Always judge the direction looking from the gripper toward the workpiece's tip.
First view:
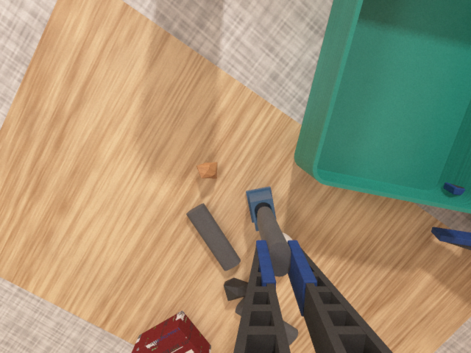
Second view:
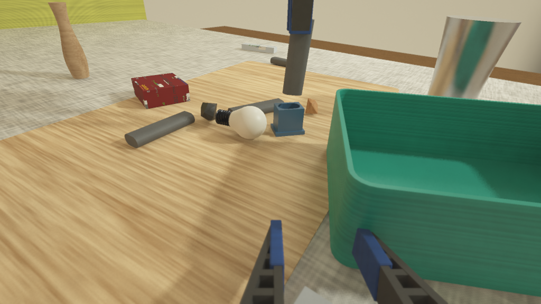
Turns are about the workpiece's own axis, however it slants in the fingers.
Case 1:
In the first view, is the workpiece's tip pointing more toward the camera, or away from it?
away
